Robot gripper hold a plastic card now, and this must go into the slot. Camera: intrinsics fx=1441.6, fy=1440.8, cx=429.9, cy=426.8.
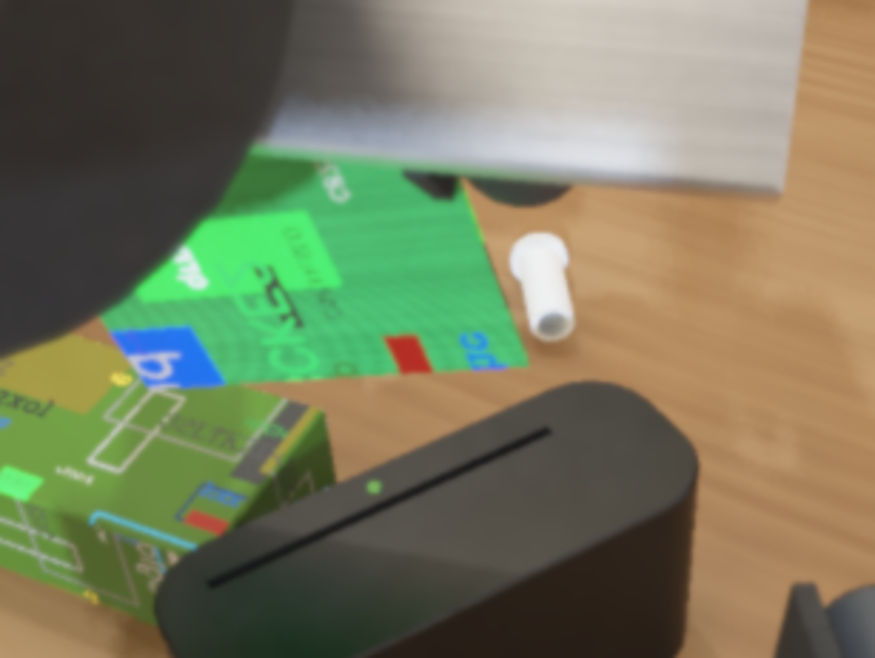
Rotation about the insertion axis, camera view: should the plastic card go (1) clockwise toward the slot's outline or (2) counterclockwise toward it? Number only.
2
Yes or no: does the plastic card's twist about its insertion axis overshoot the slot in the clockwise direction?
Yes
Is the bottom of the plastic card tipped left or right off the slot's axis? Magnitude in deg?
right, 14°
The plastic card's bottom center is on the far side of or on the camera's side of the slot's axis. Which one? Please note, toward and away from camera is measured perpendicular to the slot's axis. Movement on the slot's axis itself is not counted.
far side
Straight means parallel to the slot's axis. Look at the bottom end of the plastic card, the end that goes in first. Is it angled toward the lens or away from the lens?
away
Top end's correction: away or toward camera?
away
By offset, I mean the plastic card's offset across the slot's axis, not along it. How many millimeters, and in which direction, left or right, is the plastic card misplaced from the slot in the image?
4.9 mm, left
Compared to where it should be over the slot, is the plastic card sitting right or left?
left
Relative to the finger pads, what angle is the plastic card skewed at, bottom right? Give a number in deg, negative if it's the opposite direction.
14
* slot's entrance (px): (386, 504)
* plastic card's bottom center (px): (331, 376)
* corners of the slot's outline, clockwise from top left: (209, 579), (544, 427), (550, 434), (214, 588)
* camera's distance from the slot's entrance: 20.4 cm
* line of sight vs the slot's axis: 44°
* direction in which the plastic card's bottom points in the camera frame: [0.29, 0.61, 0.74]
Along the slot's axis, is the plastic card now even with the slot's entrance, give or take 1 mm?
no
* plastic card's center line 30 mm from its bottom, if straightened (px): (300, 185)
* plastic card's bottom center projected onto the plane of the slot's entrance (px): (350, 495)
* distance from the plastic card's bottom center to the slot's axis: 5.6 mm
